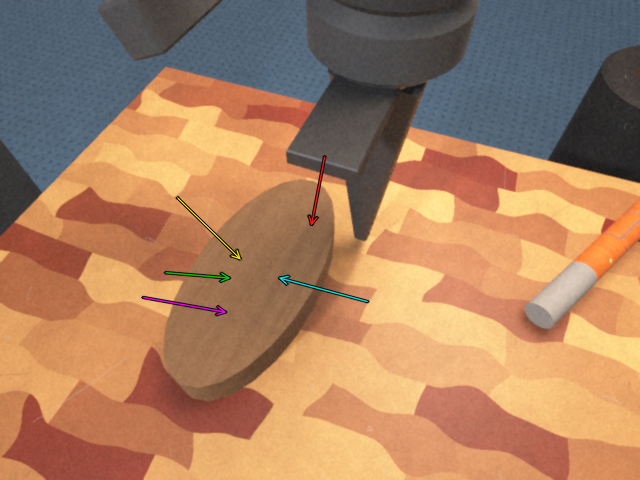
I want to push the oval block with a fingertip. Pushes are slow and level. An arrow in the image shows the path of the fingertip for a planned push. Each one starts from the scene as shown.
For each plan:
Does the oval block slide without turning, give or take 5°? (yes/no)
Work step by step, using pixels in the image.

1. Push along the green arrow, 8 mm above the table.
Center of mass: (259, 277)
Path: (165, 272) to (228, 277)
The line of the push goes through the center of mass.
That leaves almost no lever to turn it.
Answer: yes

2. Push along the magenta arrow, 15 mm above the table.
Center of mass: (259, 277)
Path: (142, 297) to (225, 312)
Looking along the push, its line passes 25 mm right of the center of mass.
Pushing on the right turns it counterclockwise.
Answer: no
